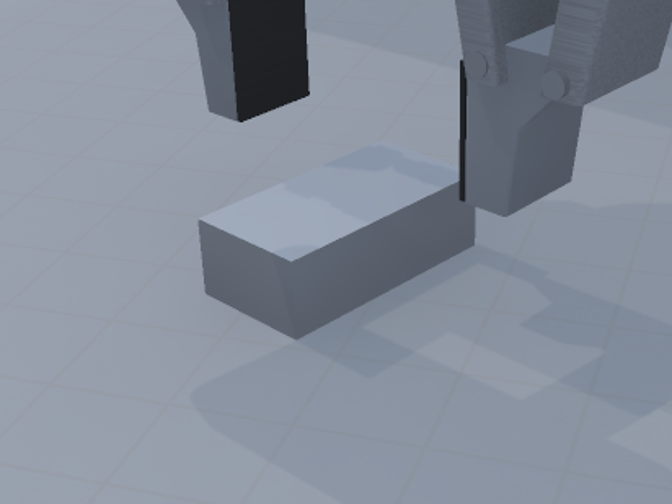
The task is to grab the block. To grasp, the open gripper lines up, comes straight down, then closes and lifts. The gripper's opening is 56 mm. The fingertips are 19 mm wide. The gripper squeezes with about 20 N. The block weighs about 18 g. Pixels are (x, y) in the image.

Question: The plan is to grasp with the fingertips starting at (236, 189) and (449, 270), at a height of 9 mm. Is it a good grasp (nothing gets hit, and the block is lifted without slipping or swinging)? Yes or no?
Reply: Yes
